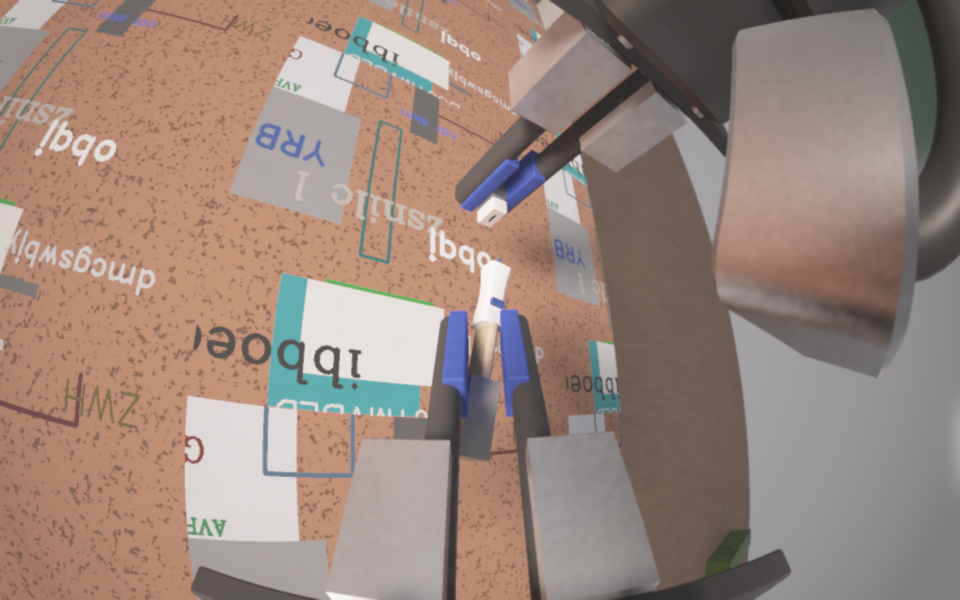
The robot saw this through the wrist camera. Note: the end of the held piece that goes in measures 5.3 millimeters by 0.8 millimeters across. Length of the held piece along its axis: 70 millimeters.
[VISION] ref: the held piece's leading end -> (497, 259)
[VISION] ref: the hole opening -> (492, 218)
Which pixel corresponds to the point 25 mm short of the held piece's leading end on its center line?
(487, 320)
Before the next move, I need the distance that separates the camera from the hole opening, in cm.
15.0 cm
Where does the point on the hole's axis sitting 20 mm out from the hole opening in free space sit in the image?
(493, 261)
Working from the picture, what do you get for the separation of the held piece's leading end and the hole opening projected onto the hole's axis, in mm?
21
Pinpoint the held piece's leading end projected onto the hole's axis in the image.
(493, 263)
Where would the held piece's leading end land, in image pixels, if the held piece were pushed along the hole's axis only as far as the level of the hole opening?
(496, 213)
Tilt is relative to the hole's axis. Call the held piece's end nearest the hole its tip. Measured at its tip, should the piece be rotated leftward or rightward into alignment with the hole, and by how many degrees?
Leftward, 9°
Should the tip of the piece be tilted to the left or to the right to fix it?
The tip should be tilted to the left.
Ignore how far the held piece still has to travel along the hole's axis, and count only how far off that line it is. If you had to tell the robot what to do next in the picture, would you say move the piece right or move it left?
I'd say move it left.
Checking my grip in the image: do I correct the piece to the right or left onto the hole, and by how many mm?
Left, 2 mm
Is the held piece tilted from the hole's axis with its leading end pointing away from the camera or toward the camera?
Away
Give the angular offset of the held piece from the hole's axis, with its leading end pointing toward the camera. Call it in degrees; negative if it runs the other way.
-6
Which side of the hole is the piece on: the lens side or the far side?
the lens side
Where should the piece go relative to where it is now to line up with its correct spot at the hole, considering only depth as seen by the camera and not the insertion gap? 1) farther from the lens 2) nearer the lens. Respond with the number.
1
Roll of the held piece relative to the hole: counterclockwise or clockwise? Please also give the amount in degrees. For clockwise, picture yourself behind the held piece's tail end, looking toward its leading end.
Hard to tell from this view: probably between 2° clockwise and 28° counterclockwise. I'd look again from closer, or from another side.
